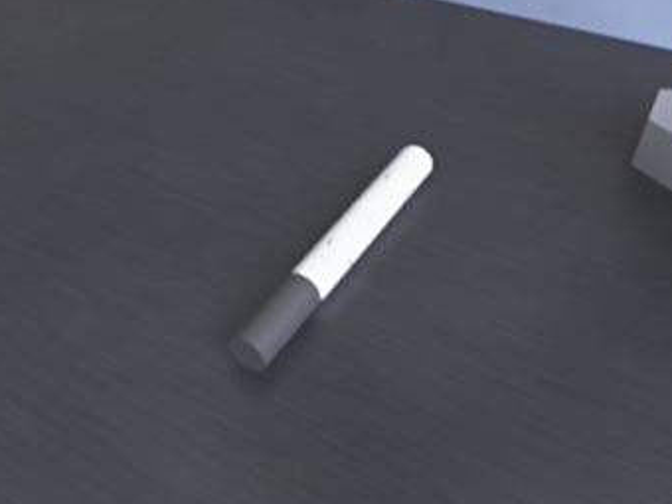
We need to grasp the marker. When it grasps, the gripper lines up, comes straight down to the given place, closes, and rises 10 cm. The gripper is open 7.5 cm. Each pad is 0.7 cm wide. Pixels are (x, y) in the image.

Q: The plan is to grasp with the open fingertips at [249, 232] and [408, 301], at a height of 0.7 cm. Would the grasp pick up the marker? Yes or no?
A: Yes
